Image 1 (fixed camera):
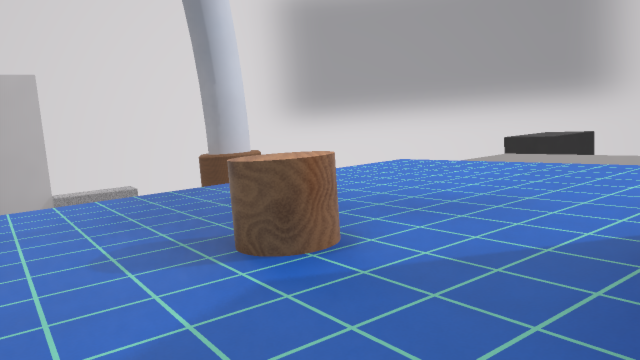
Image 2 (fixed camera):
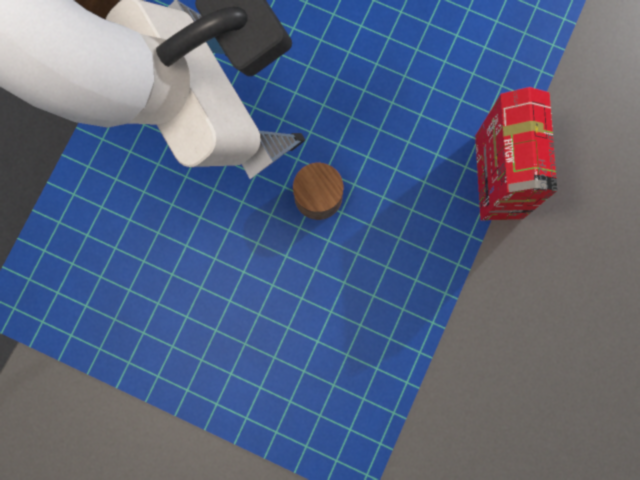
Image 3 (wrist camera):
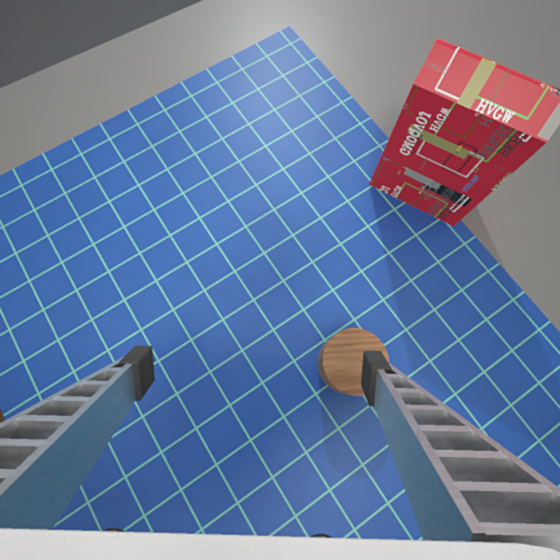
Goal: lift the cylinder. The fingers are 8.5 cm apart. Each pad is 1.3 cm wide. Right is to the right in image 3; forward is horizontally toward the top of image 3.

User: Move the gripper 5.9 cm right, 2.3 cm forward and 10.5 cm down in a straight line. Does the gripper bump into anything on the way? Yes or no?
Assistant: No
